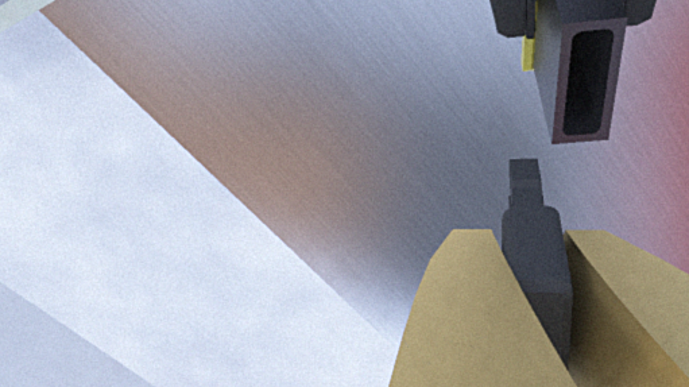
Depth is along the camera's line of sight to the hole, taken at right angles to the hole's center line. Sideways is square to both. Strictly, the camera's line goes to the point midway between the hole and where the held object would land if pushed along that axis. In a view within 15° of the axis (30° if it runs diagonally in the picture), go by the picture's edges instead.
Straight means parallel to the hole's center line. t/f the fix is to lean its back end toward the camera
false
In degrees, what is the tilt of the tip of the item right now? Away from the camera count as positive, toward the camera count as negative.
+17°
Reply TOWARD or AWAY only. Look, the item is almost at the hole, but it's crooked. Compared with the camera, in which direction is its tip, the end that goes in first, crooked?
AWAY
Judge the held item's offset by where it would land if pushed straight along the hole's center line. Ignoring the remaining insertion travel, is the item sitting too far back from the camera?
Yes.
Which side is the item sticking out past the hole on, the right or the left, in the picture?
left
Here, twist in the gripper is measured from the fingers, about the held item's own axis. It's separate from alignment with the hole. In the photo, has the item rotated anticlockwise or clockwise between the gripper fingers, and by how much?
It has rotated 5° anticlockwise between the fingers.
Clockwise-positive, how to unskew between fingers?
+5°
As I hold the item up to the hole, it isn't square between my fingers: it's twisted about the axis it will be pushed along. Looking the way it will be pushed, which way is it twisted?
Counterclockwise
